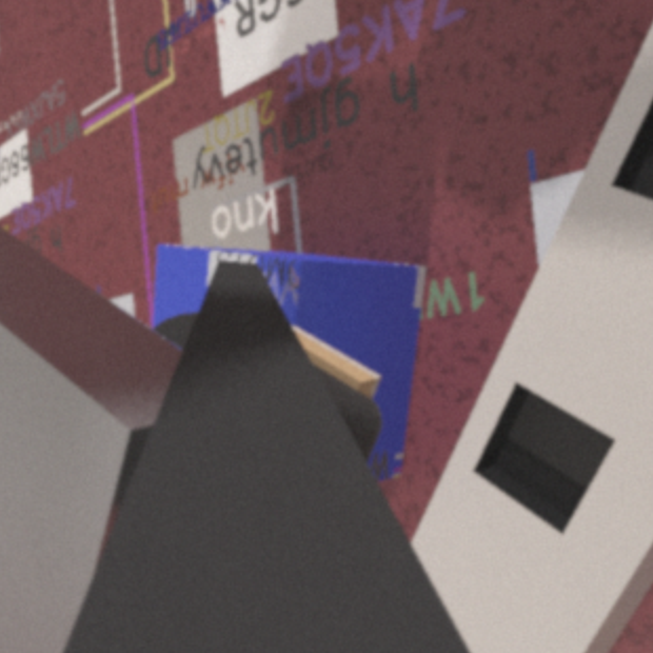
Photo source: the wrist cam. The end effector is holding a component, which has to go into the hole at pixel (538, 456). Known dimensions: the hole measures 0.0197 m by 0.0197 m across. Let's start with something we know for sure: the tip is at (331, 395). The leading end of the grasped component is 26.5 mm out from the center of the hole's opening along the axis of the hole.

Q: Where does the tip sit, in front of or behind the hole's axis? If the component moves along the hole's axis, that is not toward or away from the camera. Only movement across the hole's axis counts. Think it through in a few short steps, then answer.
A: Tip at (331, 395), hole at (538, 456)
Gap along the axis ≈ 26.5 mm
Pushed straight in, it lands at (420, 385)
Its miss has a component of 100.9 px away from the viewer
Scale that way ≈ 4.66 px/mm
Offset = 100.9 / 4.66 = 21.7 mm
So: behind
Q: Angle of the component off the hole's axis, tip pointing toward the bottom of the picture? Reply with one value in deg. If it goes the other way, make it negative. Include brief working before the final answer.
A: Tip at (331, 395)
50 mm back along its center line: (114, 453)
If it were straight, that would be at (86, 423)
The difference has a component of 35.9 px toward the bottom of the picture
At about 7.47 px/mm, that's 35.9 / 7.47 = 4.8 mm
Its rear end leans asin(4.8 / 50) = 6° that way, so its tip points toward the top of the picture
So: -6
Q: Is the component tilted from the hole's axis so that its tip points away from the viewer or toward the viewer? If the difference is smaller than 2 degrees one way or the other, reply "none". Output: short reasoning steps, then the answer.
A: Tip at (331, 395)
50 mm back along its center line: (114, 453)
If it were straight, that would be at (86, 423)
The difference has a component of 19.9 px toward the viewer
At about 3.88 px/mm, that's 19.9 / 3.88 = 5.1 mm
Its rear end leans asin(5.1 / 50) = 6° that way, so its tip points away from the viewer
So: away
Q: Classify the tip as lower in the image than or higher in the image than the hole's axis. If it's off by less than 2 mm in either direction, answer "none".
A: higher
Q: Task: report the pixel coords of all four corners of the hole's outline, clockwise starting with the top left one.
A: (516, 381), (616, 439), (562, 534), (472, 471)
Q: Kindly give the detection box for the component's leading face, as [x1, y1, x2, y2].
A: [289, 341, 378, 450]
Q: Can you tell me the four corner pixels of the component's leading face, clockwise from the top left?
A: (313, 341), (378, 379), (349, 450), (289, 410)
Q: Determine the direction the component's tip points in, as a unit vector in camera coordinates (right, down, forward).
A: [0.67, -0.13, 0.73]
